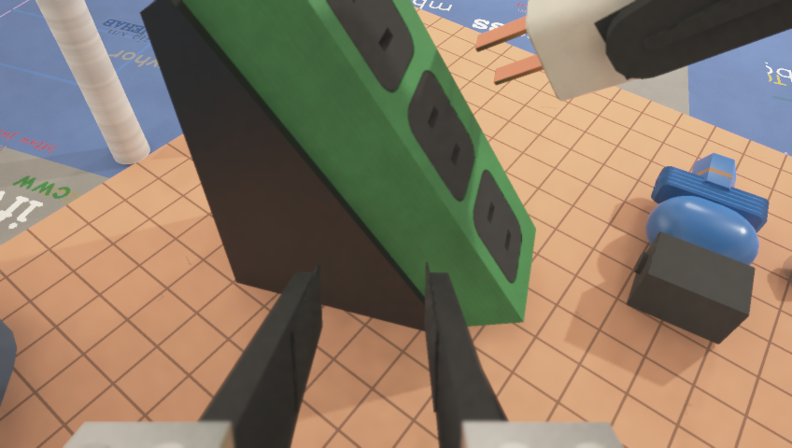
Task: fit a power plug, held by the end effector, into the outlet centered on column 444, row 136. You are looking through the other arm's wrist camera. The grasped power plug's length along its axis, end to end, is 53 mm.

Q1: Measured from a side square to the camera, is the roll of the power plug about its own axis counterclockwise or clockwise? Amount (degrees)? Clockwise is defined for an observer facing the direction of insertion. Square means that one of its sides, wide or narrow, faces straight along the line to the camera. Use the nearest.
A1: 32° counterclockwise

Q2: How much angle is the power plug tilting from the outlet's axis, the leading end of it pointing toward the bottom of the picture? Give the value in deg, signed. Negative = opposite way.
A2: 0

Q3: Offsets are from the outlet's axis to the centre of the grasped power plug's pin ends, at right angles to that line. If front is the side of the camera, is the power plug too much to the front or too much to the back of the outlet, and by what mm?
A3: Too much to the back, 28 mm.

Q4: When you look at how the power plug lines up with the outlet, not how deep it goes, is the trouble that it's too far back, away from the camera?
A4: Yes
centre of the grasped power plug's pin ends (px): x=486, y=61
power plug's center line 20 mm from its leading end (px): x=553, y=36
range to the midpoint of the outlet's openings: 14.1 cm
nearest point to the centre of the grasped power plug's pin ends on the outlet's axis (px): x=467, y=129
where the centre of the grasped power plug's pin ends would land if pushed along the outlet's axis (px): x=466, y=68
